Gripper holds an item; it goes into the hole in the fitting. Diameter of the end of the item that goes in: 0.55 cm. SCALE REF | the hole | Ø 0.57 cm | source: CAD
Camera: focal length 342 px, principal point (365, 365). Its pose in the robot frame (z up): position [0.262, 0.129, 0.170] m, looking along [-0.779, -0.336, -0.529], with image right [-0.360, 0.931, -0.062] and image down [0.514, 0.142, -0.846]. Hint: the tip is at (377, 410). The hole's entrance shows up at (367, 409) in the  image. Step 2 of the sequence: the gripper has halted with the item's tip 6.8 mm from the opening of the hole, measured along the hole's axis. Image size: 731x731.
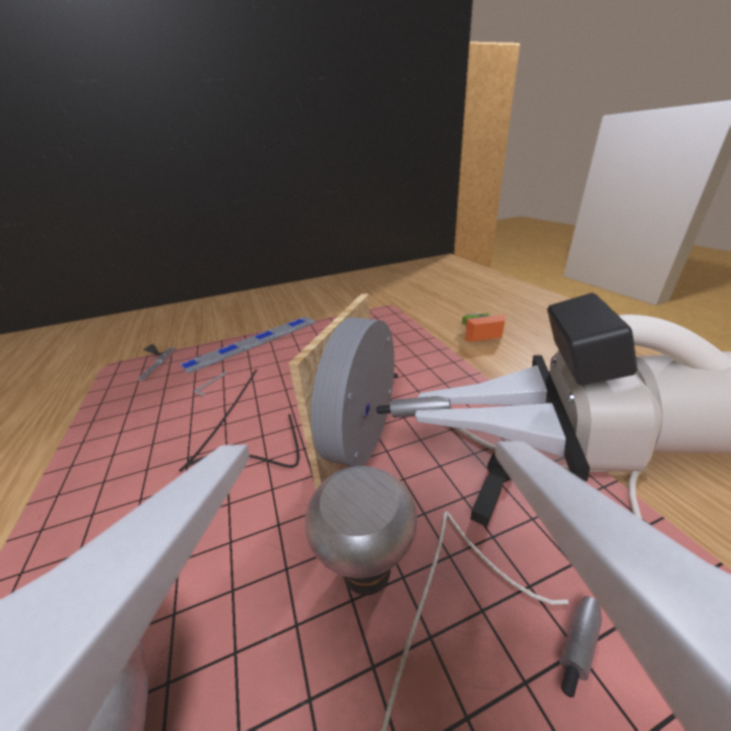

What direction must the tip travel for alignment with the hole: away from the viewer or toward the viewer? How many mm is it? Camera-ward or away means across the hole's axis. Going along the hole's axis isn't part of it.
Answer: away, 0.8 mm
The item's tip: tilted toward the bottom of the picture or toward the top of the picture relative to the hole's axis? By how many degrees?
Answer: down, 14.6°
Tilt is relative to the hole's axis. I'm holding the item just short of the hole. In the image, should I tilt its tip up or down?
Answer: Up
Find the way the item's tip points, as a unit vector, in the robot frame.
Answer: [0.11, -0.97, -0.24]
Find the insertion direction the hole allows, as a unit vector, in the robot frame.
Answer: [0.00, -1.00, 0.00]
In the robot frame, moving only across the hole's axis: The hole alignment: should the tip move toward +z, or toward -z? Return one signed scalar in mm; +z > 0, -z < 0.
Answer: -1.3
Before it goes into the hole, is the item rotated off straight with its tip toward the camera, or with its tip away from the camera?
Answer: It's rotated with its tip away from the camera.
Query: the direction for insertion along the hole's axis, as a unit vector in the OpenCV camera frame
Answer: [-0.93, -0.14, 0.34]
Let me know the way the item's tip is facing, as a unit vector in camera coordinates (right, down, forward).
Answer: [-0.92, 0.12, 0.36]
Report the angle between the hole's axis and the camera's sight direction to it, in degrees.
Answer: 71.9°
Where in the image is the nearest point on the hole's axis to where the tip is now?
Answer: (377, 411)
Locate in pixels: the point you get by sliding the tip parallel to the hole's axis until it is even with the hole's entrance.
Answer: (367, 408)
